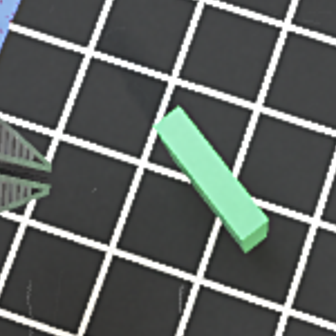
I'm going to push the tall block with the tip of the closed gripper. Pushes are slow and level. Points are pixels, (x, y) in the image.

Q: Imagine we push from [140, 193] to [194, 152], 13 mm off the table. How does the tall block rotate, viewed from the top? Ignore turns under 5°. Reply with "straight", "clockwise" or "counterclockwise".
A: clockwise
